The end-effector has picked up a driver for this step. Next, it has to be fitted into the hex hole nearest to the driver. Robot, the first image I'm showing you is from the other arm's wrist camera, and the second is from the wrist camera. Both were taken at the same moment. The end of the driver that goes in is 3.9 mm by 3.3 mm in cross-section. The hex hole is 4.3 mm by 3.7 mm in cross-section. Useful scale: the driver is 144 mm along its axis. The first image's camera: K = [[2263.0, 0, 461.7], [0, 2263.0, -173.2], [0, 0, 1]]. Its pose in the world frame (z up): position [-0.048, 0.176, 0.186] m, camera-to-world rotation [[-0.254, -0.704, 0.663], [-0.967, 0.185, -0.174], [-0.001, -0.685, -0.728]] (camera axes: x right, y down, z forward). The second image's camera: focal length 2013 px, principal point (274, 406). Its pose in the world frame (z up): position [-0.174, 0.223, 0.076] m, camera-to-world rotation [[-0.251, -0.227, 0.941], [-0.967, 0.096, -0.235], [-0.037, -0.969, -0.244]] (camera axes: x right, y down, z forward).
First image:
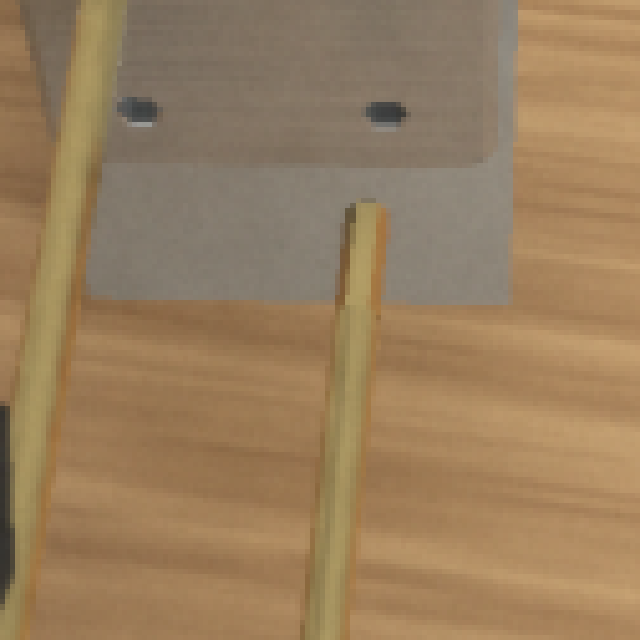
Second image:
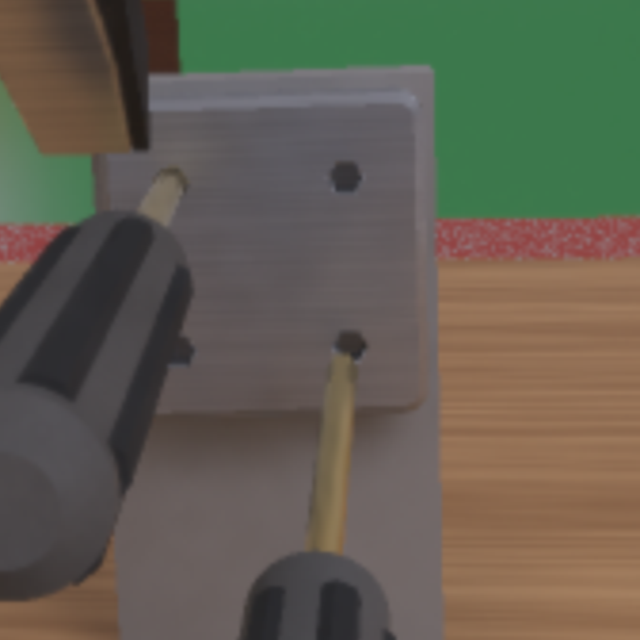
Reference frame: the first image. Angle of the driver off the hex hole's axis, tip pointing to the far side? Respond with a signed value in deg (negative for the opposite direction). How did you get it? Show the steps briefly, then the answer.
Tip at (368, 209)
30 mm back along its center line: (333, 549)
If it were straight, that would be at (349, 534)
The difference has a component of 18.8 px to the far side
At about 5.78 px/mm, that's 18.8 / 5.78 = 3.3 mm
Its rear end leans asin(3.3 / 30) = 6° that way, so its tip points to the near side
Final answer: -6
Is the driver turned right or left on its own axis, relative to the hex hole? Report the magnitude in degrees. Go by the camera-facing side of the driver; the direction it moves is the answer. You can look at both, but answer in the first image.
Unclear from this view: probably between 19° left and 12° right. I'd look again from closer, or from another side.
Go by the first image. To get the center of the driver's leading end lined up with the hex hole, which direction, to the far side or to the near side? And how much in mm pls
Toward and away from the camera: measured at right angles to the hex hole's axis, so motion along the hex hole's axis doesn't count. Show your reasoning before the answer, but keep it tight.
The first image: tip at (368, 209), hex hole at (385, 115)
The second image: tip at (342, 366), hex hole at (350, 347)
Let g be the gap along the axis, d the offset away from the first image's camera, and s the offset to the right in the first image
s ≈ -1.1 mm
In the first image it looks 8.1 mm out along the axis: 0.81 g + 0.59 d = 8.1
In the second image it looks 2.3 mm out along the axis: 0.22 g + 0.97 d + 0.09 s = 2.3
Solving: g = 9.8 mm, d = 0.2 mm
Final answer: Near side, 0.2 mm
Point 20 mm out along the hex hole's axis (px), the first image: (374, 310)
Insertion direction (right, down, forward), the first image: [0.02, -0.73, 0.68]
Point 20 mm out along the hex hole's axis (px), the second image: (352, 383)
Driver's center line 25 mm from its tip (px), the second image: (335, 439)
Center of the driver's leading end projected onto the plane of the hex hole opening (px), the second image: (341, 349)
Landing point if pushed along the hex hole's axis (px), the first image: (373, 117)
